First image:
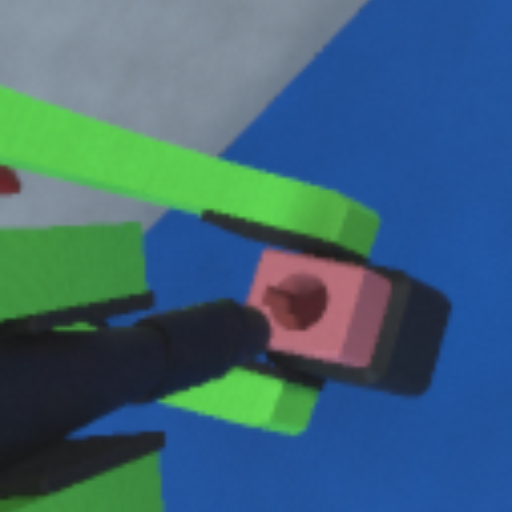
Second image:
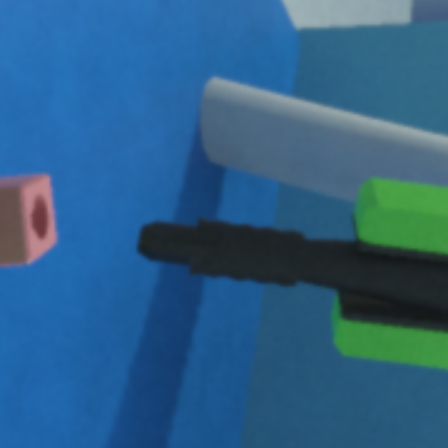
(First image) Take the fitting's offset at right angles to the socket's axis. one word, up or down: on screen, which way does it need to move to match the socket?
up
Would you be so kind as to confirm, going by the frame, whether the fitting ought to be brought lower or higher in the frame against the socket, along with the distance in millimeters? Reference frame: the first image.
Higher, 4.1 mm
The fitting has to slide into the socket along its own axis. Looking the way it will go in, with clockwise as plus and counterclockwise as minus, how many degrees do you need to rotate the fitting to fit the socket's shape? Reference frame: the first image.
-6°
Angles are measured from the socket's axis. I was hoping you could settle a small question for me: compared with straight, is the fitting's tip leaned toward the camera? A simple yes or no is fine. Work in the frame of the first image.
No
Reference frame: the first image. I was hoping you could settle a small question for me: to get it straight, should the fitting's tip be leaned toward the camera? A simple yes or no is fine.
Yes
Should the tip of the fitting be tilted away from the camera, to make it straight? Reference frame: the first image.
No
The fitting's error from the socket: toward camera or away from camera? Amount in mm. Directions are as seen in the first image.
Toward camera, 2.5 mm.
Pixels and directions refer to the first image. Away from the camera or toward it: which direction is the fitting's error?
Toward the camera.
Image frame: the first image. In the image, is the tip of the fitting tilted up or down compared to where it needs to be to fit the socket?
up
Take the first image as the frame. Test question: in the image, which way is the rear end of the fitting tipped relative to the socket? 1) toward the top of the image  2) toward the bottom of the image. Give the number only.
2
